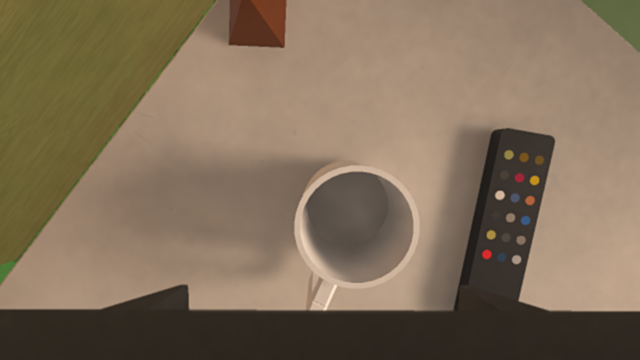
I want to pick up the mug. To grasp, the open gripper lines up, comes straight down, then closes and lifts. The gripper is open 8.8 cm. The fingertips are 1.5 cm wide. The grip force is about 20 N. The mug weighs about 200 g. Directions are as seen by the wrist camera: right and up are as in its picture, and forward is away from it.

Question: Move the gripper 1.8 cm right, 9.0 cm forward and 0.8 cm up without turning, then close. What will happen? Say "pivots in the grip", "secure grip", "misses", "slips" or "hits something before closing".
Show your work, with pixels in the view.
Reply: Open fingertips: [276, 236] and [429, 236]
Their height above the table: 9.4 cm
Way in: clear.
Between the pads: nothing. They close 0.5 cm short of it.
Answer: misses
